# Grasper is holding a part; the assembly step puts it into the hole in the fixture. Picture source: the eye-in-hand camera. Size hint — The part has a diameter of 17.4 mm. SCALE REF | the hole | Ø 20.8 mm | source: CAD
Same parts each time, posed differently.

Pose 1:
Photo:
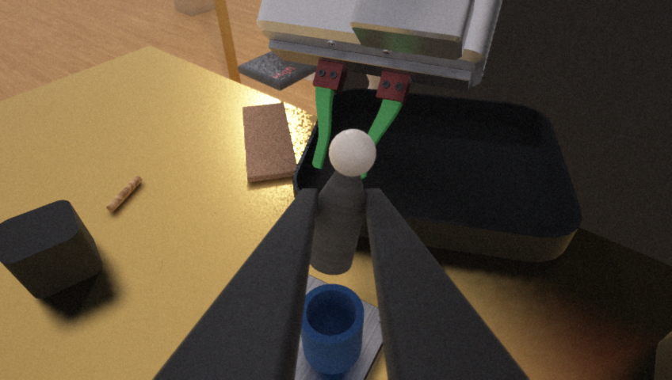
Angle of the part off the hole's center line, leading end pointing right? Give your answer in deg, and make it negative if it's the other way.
-10.6
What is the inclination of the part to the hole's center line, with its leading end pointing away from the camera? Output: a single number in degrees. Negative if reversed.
-11.9
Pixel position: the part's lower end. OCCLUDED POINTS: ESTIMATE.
(329, 260)
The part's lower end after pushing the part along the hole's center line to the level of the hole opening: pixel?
(330, 293)

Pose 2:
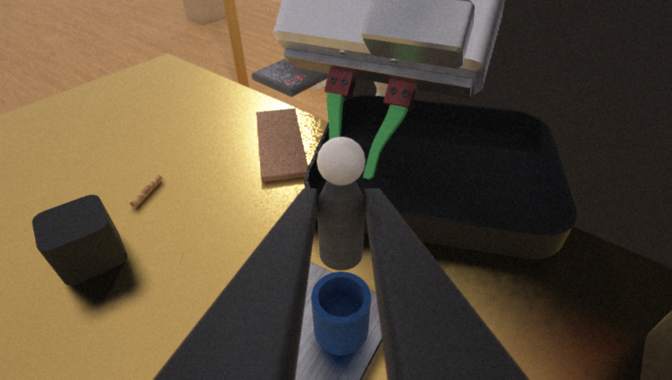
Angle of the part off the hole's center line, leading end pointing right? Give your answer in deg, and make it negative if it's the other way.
0.0
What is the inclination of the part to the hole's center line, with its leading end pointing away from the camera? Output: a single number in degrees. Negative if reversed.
0.0
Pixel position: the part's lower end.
(341, 253)
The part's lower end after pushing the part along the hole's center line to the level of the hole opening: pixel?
(341, 296)

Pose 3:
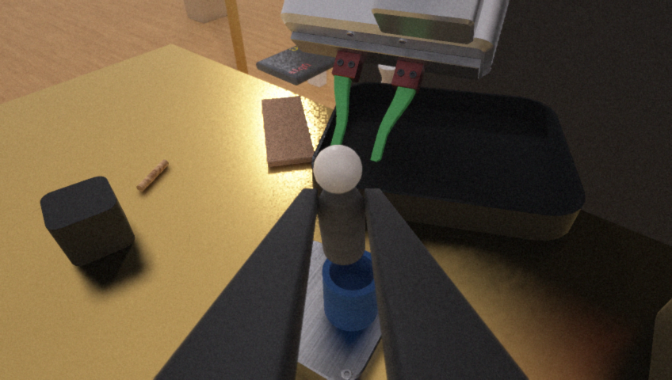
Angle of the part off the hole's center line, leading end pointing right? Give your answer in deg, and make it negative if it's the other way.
+2.6
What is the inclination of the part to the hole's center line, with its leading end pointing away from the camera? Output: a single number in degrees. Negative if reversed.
+8.5
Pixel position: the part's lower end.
(344, 247)
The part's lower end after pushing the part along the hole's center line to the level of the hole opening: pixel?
(343, 277)

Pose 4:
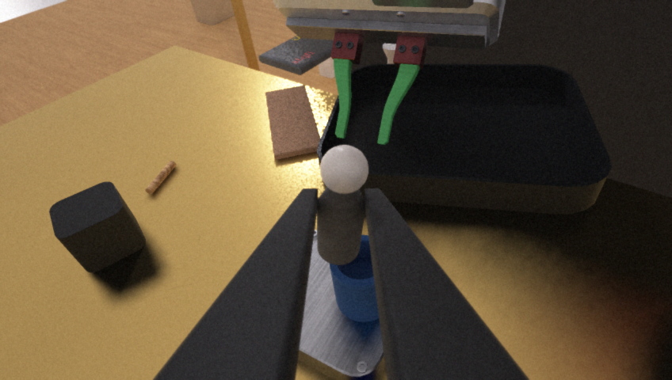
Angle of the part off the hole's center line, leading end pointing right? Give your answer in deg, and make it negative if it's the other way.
-7.3
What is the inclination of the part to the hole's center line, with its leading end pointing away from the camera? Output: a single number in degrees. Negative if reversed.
+8.0
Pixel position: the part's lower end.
(338, 246)
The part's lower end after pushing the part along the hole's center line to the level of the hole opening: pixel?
(340, 262)

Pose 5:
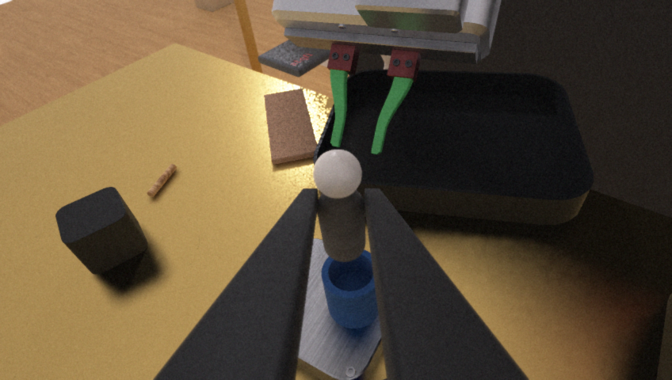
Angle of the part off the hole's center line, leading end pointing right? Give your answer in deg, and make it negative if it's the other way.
-0.6
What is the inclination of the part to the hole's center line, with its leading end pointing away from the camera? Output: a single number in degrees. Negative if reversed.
+9.9
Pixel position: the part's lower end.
(344, 243)
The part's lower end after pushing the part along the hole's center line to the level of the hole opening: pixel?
(348, 274)

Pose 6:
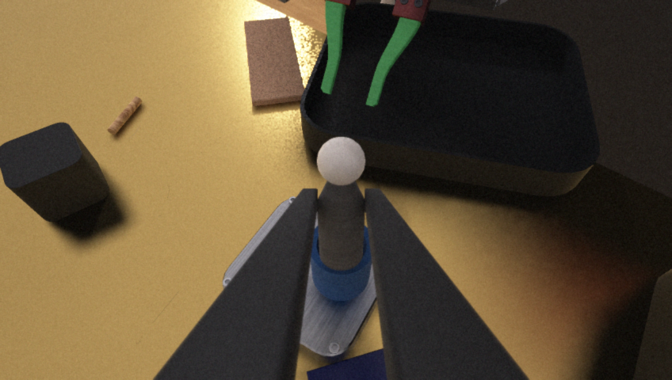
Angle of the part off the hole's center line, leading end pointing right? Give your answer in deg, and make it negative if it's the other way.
+1.0
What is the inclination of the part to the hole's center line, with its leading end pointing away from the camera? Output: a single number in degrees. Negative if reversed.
-12.5
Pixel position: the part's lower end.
(341, 253)
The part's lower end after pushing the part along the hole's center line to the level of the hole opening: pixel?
(341, 256)

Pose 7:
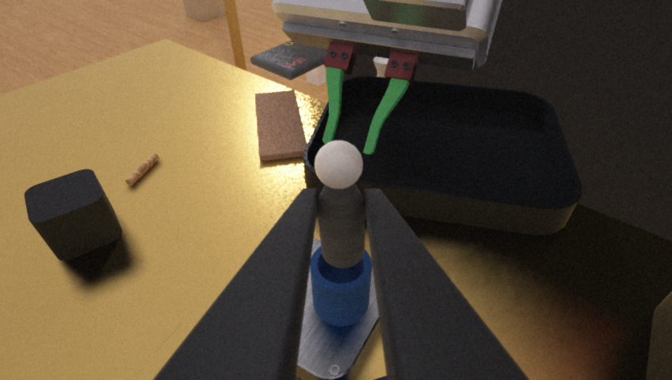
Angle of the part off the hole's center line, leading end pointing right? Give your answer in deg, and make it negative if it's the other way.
+2.0
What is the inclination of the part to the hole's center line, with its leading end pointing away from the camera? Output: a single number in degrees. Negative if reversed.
+3.8
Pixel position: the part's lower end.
(343, 250)
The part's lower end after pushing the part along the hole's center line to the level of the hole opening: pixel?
(343, 272)

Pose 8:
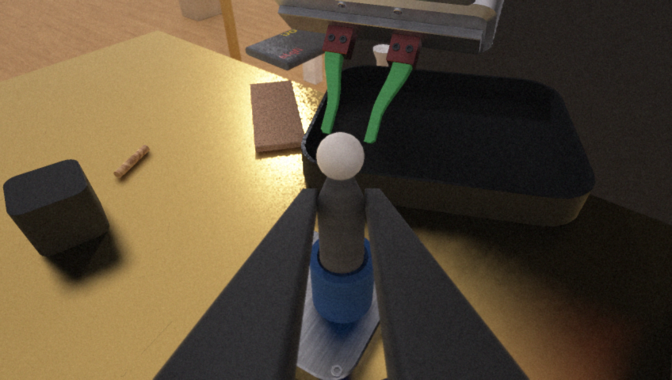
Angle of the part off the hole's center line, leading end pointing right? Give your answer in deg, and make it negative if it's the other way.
+0.7
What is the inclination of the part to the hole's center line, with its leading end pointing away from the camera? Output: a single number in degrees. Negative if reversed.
-5.5
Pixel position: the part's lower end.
(341, 257)
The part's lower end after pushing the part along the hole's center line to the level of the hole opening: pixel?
(341, 260)
